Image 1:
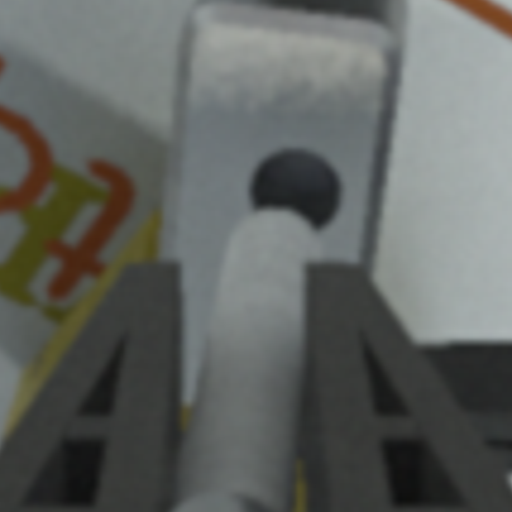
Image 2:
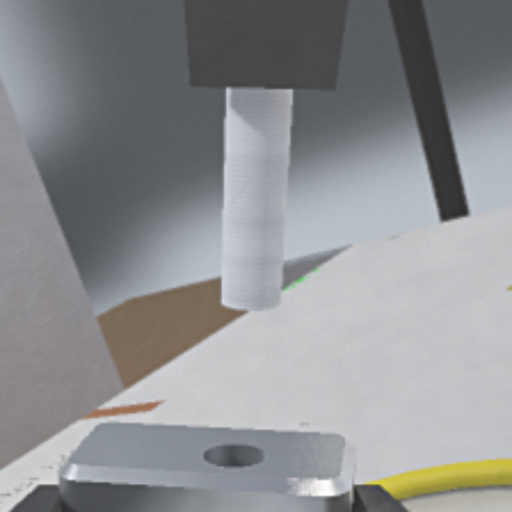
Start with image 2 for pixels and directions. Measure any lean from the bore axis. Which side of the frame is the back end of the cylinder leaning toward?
Right
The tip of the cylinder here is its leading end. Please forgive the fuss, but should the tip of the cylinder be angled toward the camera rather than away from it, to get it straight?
Yes
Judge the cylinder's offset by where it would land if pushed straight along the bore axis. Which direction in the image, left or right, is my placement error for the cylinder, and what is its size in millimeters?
Right, 1.9 mm
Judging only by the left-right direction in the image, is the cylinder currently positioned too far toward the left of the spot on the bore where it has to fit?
No
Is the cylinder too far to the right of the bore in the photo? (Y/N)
Y
